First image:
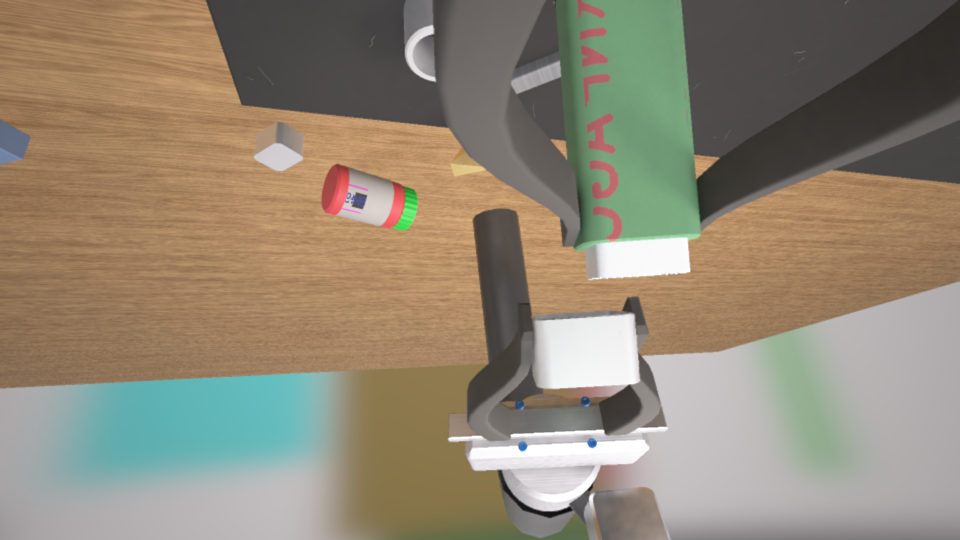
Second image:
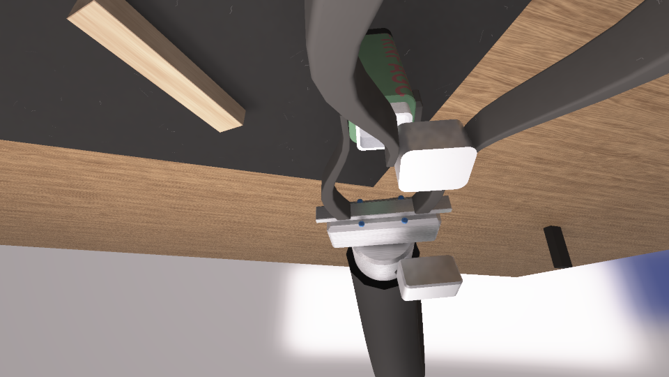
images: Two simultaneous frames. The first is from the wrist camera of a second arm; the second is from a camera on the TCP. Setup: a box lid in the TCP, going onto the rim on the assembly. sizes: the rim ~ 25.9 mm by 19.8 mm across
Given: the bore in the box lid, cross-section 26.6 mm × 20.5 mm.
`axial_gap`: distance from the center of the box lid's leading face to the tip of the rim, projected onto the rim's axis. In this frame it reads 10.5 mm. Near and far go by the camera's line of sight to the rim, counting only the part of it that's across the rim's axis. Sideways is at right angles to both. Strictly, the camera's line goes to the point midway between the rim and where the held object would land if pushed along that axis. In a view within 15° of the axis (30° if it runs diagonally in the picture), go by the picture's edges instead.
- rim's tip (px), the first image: (635, 275)
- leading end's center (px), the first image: (578, 314)
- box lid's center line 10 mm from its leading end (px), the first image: (580, 347)
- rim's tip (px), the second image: (383, 132)
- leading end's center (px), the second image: (425, 142)
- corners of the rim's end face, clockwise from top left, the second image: (355, 116), (413, 112), (409, 147), (357, 150)
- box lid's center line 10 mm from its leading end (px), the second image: (430, 156)
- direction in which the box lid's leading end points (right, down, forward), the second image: [-0.01, -0.73, 0.69]
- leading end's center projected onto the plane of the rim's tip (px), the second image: (421, 129)
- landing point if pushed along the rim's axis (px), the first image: (575, 279)

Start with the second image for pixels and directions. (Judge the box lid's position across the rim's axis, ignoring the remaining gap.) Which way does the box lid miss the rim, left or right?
right

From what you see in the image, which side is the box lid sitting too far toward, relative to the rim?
The right

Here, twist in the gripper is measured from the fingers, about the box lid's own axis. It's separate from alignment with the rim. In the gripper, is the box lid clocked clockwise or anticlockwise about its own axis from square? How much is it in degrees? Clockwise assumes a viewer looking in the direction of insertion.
0 degrees

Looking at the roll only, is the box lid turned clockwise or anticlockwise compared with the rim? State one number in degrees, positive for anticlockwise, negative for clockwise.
0

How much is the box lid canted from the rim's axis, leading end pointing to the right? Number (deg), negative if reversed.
0

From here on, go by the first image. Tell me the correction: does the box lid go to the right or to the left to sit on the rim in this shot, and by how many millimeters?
To the right, 17 millimeters

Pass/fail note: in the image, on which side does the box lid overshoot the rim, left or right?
Left
